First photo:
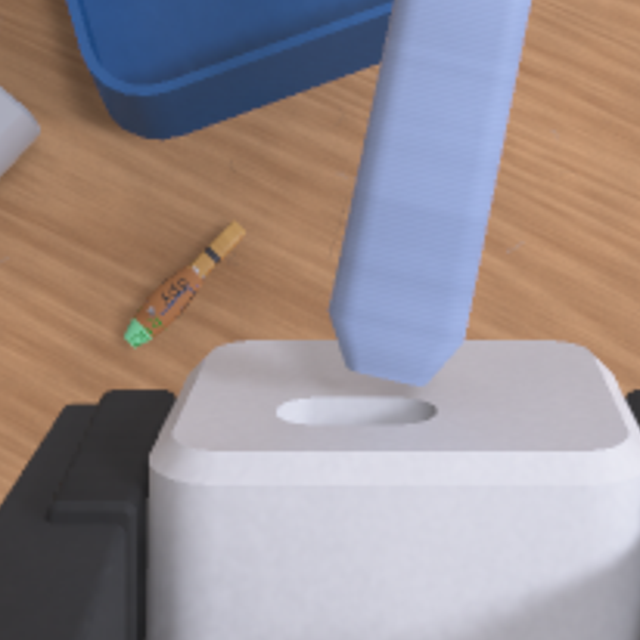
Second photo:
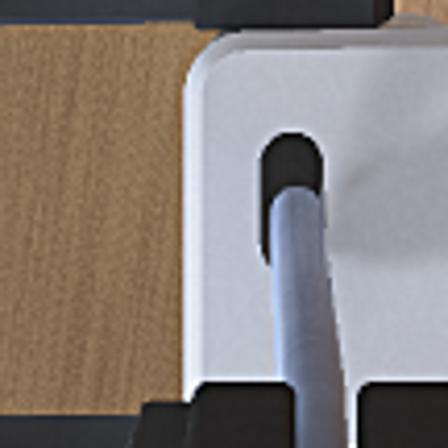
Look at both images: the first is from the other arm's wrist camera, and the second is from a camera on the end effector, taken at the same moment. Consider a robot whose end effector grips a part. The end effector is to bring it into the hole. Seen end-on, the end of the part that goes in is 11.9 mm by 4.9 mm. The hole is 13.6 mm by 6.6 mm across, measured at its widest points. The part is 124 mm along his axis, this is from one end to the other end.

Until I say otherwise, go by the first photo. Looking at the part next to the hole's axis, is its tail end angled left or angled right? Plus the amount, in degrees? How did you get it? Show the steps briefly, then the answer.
Leading end at (386, 374)
30 mm back along its center line: (457, 24)
If it were straight, that would be at (386, 17)
The difference has a component of 71.6 px right
At about 11.36 px/mm, that's 71.6 / 11.36 = 6.3 mm
Its tail end leans asin(6.3 / 30) = 12° that way, so its leading end points left
=> right, 12 degrees
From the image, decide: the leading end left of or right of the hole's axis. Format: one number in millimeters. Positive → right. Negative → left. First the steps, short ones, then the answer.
Leading end at (386, 374), hole at (357, 410)
Gap along the axis ≈ 2.9 mm
Pushed straight in, it lands at (385, 409)
Its miss has a component of 28.9 px right
Scale that way ≈ 11.82 px/mm
Offset = 28.9 / 11.82 = 2.4 mm
=> 2.4
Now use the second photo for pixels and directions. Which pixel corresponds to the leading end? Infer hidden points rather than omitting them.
(295, 233)
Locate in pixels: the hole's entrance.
(292, 203)
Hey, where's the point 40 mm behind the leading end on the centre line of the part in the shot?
(312, 426)
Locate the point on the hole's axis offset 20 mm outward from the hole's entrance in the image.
(292, 232)
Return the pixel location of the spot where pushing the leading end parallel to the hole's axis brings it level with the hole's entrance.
(295, 229)
